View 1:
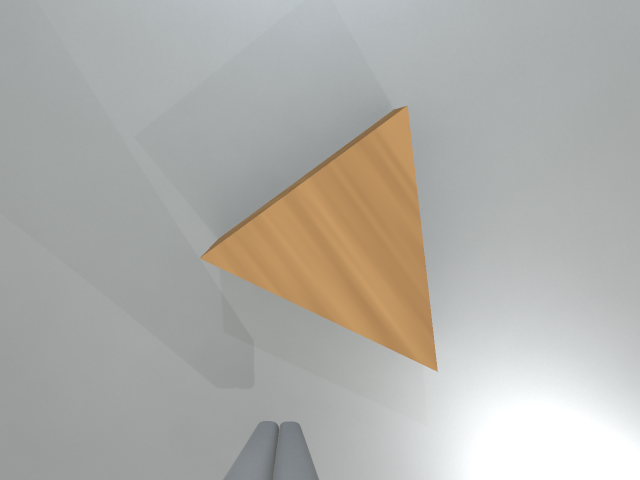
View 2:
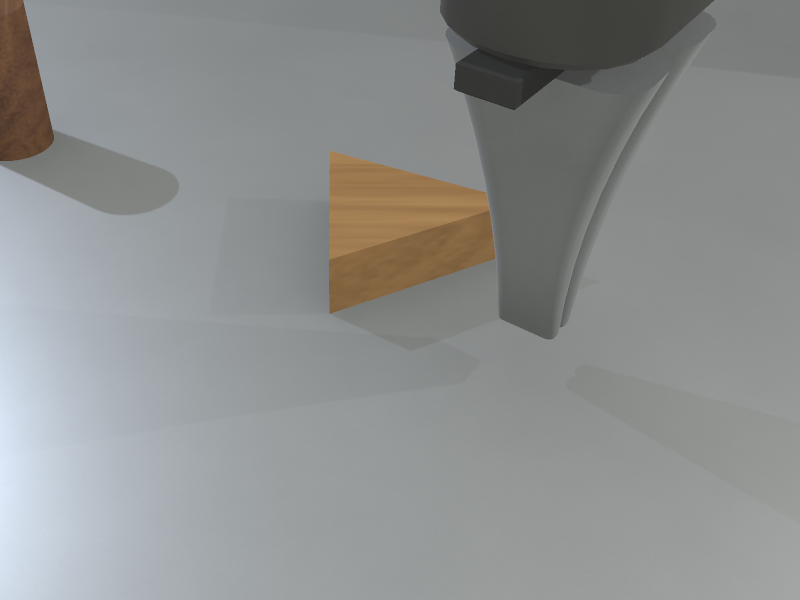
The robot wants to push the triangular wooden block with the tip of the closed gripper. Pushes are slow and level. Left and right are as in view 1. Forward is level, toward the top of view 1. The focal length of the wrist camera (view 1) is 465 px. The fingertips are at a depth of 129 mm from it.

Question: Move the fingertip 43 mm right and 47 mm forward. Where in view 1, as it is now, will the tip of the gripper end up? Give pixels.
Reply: (445, 283)

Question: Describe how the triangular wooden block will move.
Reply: It slides, and turns counterclockwise by about 45° (seen from above).

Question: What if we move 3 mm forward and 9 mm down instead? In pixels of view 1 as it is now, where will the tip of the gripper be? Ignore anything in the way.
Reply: (281, 416)
